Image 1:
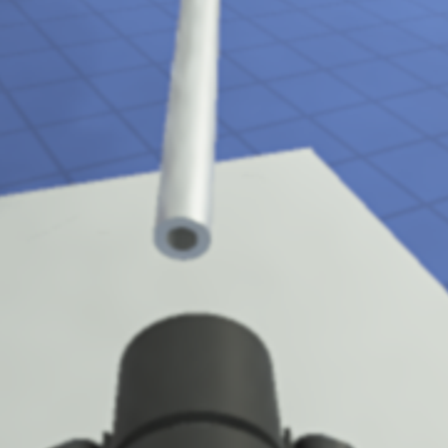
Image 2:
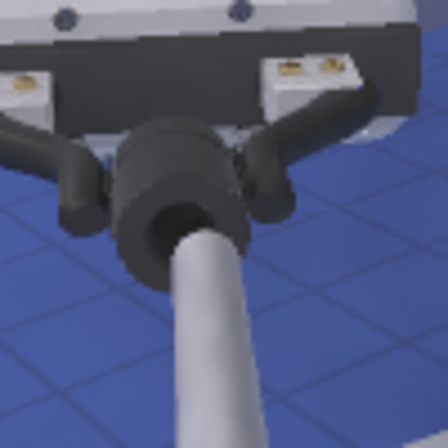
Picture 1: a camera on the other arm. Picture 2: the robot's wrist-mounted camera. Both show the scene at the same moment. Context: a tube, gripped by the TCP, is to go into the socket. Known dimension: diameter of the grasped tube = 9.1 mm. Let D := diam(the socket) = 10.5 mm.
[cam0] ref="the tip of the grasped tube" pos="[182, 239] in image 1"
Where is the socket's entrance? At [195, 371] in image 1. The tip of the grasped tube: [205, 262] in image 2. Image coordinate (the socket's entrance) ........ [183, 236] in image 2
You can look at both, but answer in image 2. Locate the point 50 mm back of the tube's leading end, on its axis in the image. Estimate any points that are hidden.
[220, 425]
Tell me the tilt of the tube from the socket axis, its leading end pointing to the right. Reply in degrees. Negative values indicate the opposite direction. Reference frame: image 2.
2
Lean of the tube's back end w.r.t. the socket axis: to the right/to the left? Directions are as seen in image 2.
Left
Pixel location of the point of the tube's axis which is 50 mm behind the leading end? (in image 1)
[194, 71]
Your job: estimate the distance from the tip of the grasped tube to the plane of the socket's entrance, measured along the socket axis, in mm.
21.2 mm
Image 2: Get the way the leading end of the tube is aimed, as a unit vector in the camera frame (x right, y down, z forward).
[-0.07, -0.28, 0.96]
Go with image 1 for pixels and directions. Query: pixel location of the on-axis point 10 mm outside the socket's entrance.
[194, 320]
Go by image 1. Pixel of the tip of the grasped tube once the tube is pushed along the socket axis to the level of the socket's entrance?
[181, 335]
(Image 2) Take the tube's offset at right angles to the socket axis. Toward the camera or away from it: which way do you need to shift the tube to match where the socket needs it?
Away
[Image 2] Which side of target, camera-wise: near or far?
Near.
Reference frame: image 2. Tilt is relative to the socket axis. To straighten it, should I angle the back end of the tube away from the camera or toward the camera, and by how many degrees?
Away from the camera, 8 degrees
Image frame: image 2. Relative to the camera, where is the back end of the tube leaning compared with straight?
Toward the camera
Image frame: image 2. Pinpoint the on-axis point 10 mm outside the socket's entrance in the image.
[188, 266]
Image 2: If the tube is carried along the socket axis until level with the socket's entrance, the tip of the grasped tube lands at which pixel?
[193, 198]
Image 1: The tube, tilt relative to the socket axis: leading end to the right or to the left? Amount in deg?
Left, 3 degrees
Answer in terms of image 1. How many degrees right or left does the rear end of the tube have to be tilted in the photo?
3° left.
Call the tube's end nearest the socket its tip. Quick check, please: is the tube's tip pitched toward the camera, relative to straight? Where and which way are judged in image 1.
No
